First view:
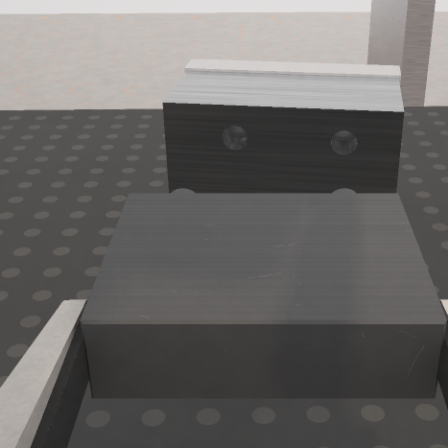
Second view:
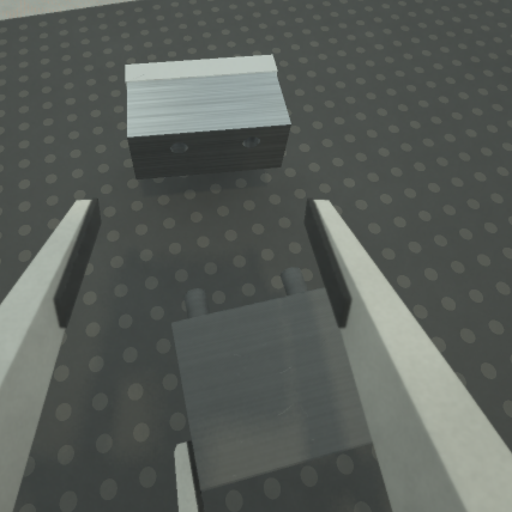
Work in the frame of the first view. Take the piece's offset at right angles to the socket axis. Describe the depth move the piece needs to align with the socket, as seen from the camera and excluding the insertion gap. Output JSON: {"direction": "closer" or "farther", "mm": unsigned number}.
{"direction": "farther", "mm": 13.1}
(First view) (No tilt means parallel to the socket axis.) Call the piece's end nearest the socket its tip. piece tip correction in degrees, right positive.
7
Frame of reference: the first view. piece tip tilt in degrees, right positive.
-7
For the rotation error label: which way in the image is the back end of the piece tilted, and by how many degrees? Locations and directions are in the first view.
Right, 7°
